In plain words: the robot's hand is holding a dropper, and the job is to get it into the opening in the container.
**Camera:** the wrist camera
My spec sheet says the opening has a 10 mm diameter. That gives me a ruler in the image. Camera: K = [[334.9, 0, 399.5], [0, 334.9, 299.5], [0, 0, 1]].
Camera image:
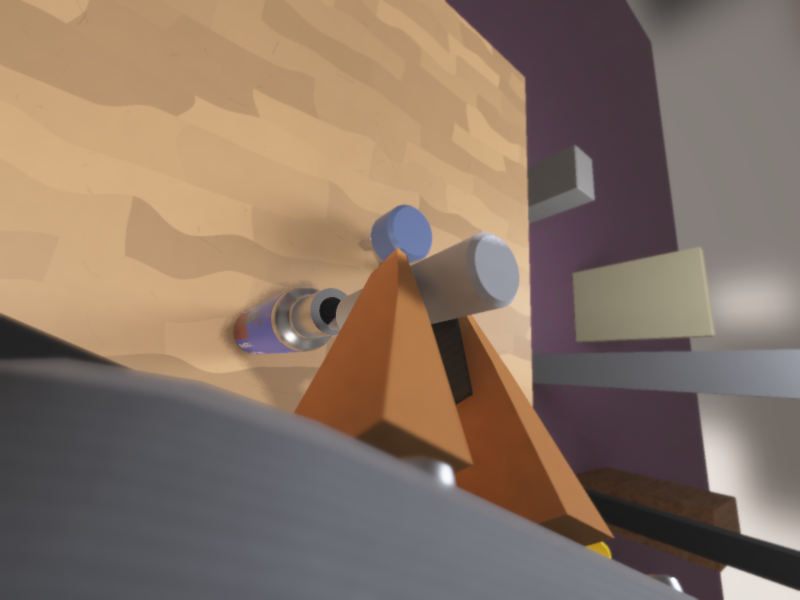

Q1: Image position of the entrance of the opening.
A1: [333, 311]

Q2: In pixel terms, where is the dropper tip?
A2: [330, 326]

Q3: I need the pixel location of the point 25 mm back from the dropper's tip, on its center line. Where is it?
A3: [368, 313]

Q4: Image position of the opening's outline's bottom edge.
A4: [336, 325]

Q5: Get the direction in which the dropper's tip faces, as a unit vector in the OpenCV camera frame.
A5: [-0.58, 0.21, 0.79]

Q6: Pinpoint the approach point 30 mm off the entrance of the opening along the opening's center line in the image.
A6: [381, 298]

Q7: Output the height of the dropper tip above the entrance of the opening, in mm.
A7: 1.4 mm

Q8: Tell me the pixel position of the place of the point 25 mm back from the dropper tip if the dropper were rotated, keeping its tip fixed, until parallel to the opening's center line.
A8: [370, 318]

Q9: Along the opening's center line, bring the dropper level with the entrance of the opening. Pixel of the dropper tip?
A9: [329, 326]

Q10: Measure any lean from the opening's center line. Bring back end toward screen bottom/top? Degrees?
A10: Toward screen bottom, 4°

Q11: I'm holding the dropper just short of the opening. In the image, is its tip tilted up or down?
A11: Down

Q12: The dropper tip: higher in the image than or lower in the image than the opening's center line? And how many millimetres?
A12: lower, 4.7 mm

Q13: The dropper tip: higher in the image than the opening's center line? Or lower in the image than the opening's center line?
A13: lower

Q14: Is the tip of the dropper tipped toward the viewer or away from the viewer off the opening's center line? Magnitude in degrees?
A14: 0°

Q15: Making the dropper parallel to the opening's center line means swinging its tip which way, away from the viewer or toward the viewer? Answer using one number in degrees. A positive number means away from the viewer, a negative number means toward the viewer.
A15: 0

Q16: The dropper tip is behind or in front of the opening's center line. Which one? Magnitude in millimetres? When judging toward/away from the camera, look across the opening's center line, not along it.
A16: in front, 2.6 mm

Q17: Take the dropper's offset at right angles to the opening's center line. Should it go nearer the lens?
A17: No

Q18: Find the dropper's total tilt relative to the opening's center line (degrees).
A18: 4°
